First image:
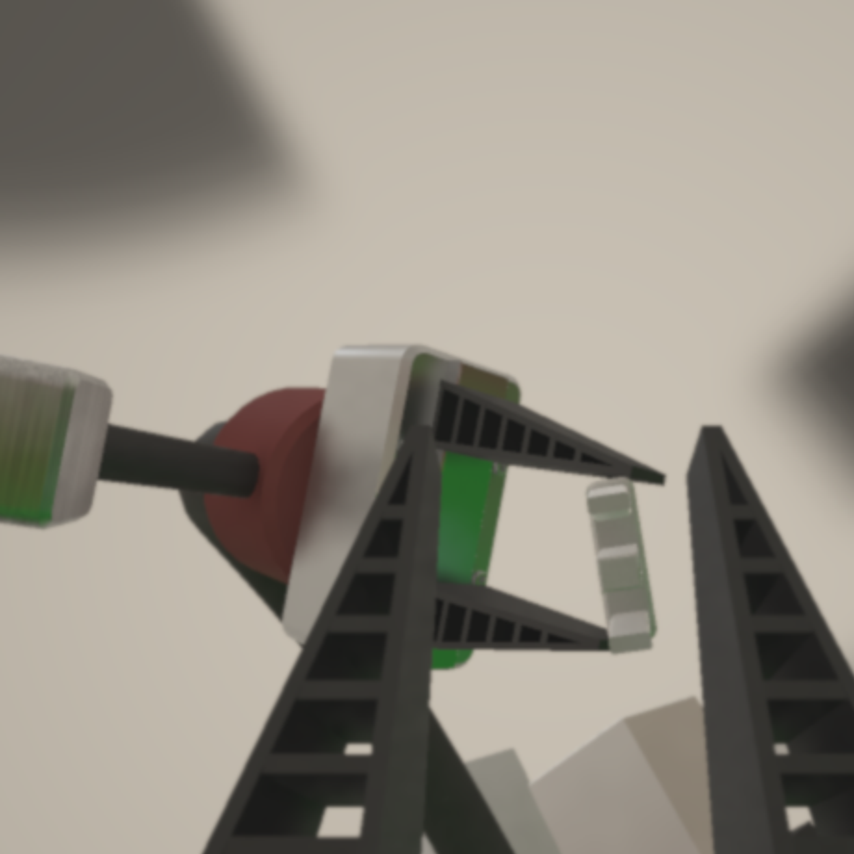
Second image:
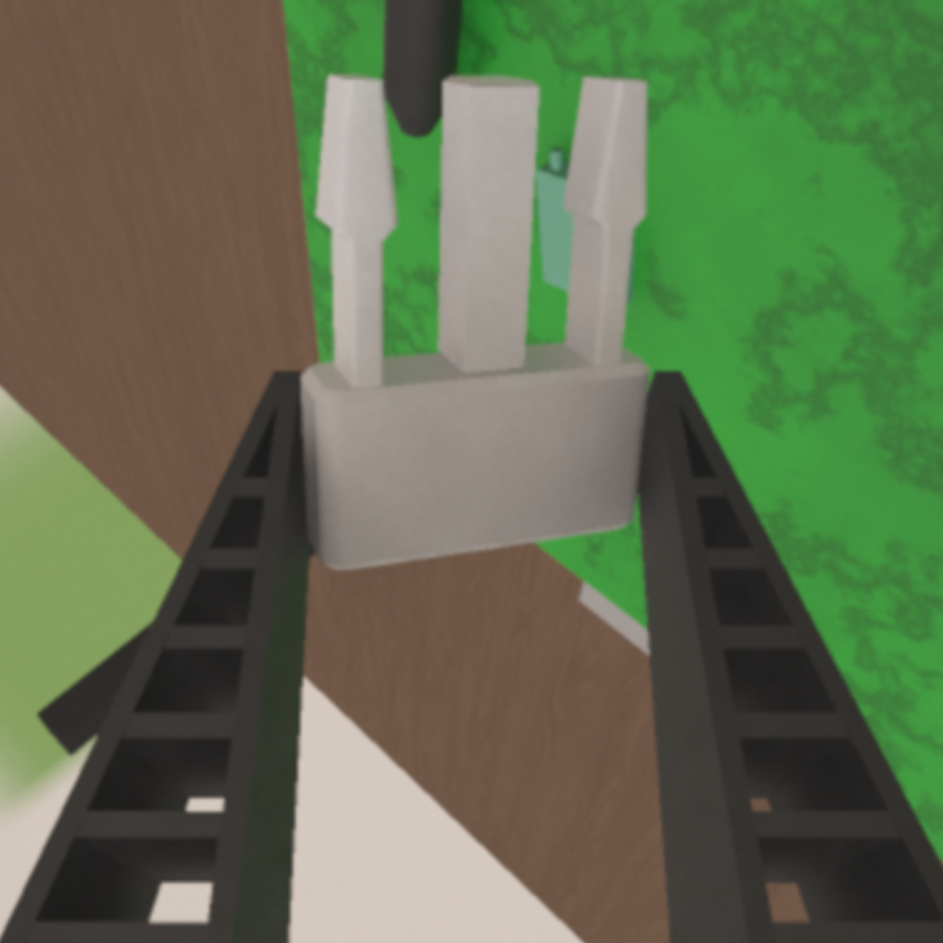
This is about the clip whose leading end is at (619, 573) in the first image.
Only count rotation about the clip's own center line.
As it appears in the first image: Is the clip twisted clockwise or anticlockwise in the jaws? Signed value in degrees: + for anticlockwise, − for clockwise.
19
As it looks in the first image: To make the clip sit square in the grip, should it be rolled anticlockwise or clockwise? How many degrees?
19° clockwise
